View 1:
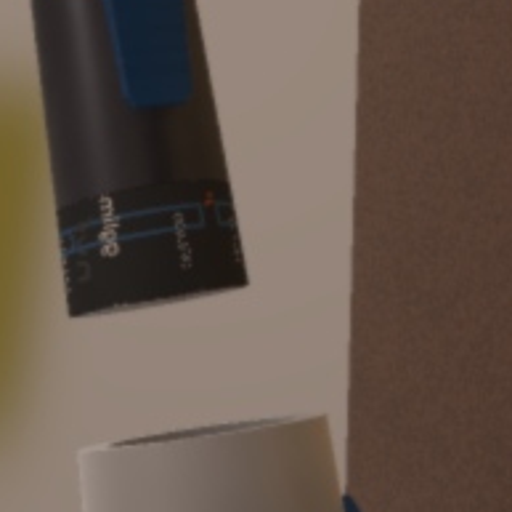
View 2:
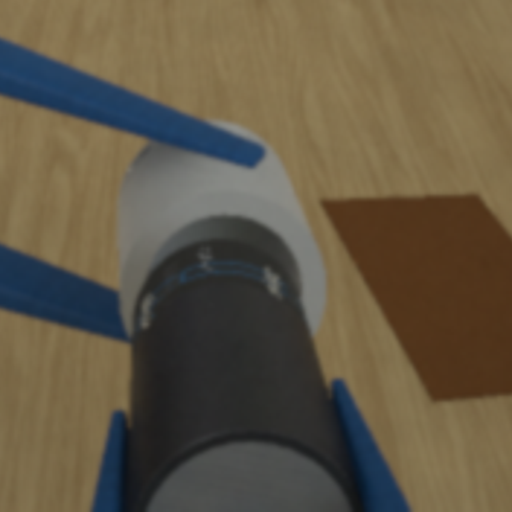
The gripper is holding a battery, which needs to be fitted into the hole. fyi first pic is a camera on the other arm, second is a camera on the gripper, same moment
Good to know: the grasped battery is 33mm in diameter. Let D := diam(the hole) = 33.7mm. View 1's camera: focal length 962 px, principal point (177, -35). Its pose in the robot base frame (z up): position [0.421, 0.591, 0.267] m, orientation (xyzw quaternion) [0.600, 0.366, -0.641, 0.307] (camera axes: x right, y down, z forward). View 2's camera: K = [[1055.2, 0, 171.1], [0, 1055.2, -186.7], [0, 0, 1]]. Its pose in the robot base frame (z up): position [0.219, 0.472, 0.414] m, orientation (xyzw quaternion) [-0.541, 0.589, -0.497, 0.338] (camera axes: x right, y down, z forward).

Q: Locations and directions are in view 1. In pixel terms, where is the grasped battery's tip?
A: (159, 302)
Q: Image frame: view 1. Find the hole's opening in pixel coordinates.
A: (202, 431)
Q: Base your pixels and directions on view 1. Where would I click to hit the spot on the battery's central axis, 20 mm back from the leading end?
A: (142, 191)
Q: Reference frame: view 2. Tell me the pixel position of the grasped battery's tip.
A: (218, 323)
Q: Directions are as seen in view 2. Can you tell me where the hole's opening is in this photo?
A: (223, 291)
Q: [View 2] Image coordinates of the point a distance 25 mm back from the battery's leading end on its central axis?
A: (228, 398)
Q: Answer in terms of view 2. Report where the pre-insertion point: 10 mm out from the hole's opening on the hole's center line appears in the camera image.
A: (229, 317)
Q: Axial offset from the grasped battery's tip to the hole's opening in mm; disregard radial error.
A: 21.8 mm
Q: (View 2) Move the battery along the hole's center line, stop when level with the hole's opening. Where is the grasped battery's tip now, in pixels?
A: (207, 267)
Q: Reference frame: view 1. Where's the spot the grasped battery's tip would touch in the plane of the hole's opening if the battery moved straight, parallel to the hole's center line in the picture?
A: (176, 436)
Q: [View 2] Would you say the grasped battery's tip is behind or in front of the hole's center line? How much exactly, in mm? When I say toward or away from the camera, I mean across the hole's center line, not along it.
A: In front, 5.9 mm
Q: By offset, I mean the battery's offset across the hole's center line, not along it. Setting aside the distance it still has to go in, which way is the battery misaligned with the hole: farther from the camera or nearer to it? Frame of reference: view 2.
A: Nearer
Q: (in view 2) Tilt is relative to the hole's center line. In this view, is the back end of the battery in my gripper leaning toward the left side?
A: Yes
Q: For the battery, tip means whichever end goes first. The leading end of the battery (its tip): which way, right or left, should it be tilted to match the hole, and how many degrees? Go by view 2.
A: Left, 2°
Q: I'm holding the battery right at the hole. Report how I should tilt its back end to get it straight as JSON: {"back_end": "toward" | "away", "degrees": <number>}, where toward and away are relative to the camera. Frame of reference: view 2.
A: {"back_end": "away", "degrees": 3}
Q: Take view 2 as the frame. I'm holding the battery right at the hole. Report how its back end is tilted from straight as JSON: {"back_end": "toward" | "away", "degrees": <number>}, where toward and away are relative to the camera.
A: {"back_end": "toward", "degrees": 3}
